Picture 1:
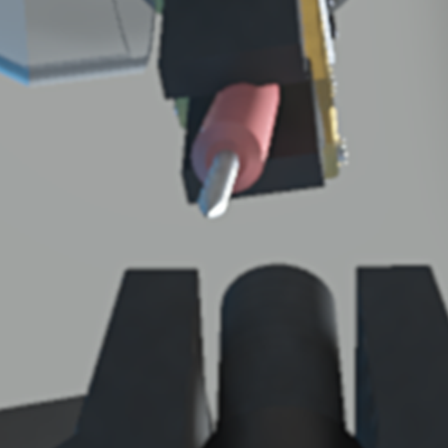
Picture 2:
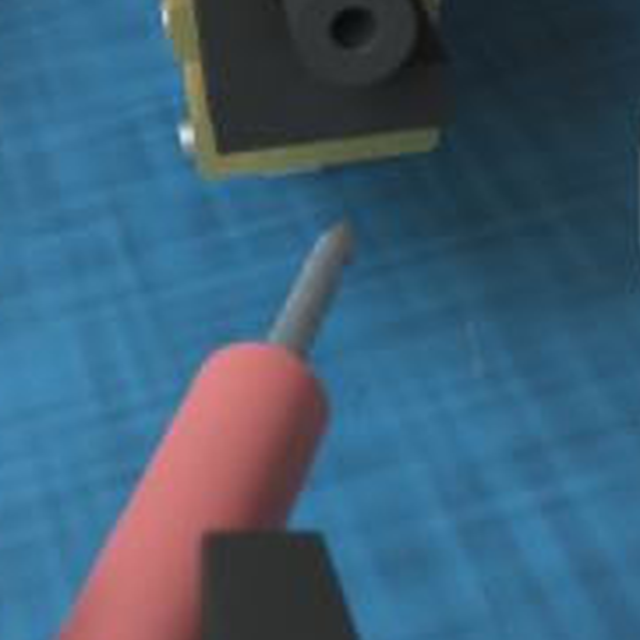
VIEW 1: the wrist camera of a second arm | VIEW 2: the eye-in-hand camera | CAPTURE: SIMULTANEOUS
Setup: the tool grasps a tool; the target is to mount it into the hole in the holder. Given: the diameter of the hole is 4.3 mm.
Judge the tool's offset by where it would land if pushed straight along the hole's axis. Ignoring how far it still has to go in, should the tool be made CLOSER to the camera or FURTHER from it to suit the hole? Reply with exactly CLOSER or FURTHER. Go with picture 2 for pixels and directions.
CLOSER

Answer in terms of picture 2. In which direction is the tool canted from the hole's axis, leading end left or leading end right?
Right

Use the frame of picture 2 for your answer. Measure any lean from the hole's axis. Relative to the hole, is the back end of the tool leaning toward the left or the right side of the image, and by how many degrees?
Toward the left side, 19 degrees
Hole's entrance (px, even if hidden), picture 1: (277, 310)
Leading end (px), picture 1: (207, 215)
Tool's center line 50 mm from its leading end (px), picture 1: (239, 123)
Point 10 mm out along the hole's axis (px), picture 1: (276, 245)
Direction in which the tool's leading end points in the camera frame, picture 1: [-0.10, 0.06, -0.99]
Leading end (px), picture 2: (348, 221)
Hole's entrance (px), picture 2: (354, 30)
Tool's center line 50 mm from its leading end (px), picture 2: (173, 590)
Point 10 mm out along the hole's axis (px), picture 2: (370, 76)
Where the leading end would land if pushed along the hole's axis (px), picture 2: (317, 111)
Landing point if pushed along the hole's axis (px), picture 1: (199, 345)

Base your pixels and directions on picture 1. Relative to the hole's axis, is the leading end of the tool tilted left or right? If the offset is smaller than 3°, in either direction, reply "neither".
Left

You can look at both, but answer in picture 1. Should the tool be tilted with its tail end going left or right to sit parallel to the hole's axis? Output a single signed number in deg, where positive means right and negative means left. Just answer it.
-4
